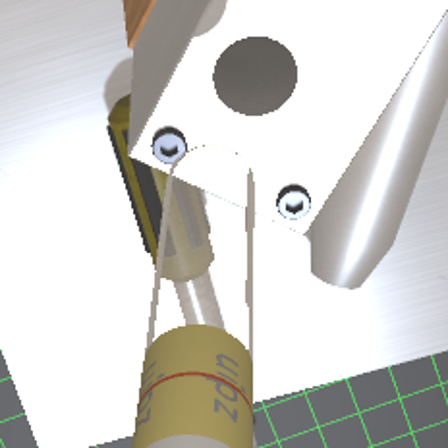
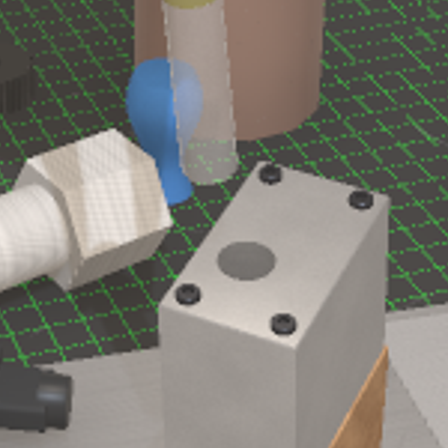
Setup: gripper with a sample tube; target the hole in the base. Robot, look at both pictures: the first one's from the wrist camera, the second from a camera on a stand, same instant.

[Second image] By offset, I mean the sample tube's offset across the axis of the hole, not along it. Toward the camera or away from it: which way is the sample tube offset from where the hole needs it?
Toward
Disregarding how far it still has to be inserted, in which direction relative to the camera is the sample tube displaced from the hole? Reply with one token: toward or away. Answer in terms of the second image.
toward
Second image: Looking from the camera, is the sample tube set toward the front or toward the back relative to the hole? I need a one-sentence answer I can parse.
It is set toward the front.
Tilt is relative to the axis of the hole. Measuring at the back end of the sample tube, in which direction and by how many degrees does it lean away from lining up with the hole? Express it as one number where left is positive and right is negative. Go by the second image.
+3°
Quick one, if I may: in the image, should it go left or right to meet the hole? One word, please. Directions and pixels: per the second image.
right
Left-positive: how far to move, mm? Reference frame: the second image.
-8.2 mm
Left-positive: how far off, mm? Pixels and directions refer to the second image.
8.2 mm
